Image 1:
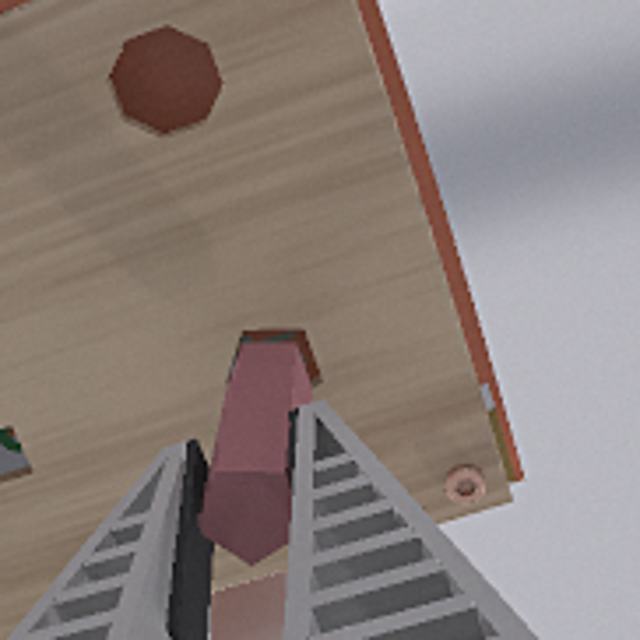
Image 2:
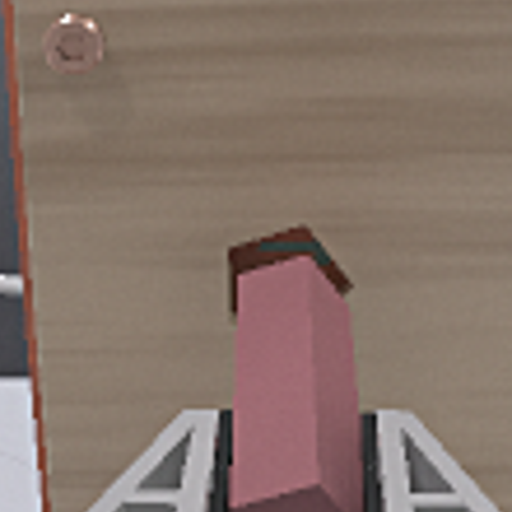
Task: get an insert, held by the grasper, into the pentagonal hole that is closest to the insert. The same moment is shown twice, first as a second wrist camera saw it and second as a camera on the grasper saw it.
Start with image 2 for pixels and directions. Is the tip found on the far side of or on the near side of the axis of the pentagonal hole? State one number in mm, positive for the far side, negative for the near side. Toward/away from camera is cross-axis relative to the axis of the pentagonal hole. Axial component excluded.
0
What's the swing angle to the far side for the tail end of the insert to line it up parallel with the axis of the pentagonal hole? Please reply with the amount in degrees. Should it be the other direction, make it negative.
-4.4
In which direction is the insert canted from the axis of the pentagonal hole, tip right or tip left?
left
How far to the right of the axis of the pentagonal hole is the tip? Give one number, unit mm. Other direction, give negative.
0
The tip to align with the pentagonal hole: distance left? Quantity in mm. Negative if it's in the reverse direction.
0
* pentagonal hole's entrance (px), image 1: [274, 368]
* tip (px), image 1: [269, 377]
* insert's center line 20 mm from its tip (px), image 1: [260, 443]
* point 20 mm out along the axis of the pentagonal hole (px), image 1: [274, 441]
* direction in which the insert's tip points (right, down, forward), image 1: [0.04, -0.39, 0.92]
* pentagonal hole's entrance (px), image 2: [284, 286]
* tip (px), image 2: [288, 307]
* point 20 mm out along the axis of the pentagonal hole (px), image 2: [280, 378]
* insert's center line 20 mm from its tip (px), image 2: [290, 421]
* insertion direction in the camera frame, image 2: [-0.01, -0.45, 0.89]
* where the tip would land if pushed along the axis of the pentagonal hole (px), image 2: [289, 291]
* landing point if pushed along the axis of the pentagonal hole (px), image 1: [269, 365]
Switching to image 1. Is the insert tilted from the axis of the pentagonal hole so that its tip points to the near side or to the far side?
far side
